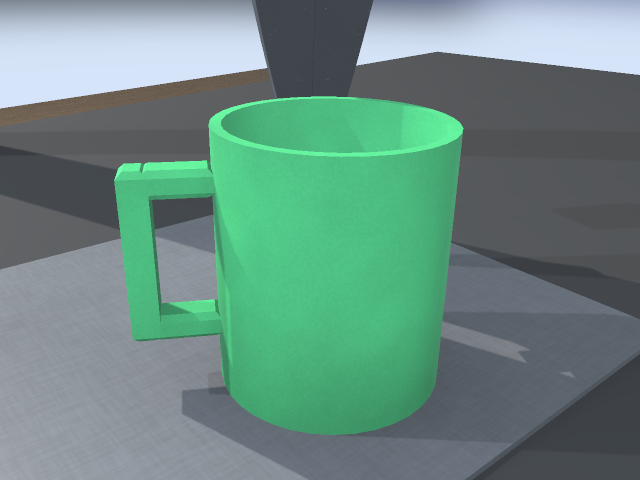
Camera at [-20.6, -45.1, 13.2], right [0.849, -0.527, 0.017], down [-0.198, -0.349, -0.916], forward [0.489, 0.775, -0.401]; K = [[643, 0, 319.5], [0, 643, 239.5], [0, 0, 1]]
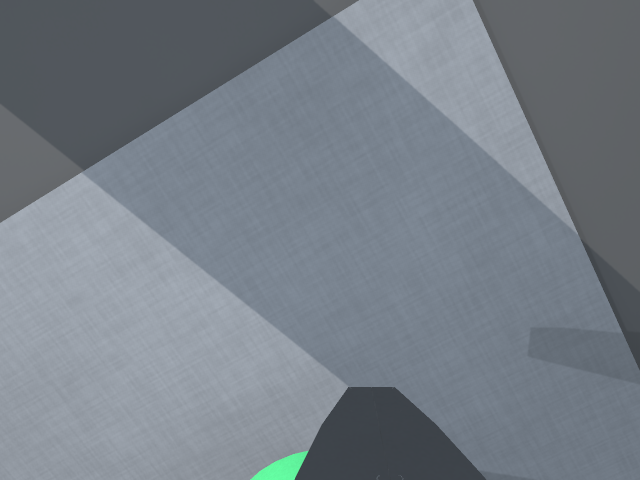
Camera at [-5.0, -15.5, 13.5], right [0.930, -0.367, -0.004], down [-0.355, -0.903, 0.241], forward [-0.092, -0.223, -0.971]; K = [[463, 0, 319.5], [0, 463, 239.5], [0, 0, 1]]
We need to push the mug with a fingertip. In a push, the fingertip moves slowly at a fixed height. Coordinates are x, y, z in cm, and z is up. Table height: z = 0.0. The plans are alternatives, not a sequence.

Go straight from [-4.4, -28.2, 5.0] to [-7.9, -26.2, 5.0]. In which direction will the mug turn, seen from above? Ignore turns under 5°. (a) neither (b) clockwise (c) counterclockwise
c

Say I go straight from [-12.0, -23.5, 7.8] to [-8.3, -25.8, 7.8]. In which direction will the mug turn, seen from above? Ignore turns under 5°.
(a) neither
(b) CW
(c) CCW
b

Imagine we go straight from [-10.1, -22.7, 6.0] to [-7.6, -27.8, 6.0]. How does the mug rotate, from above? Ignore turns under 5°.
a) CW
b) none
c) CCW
a

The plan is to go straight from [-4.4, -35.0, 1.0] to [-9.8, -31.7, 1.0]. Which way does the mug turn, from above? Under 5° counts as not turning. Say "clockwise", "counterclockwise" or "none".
clockwise
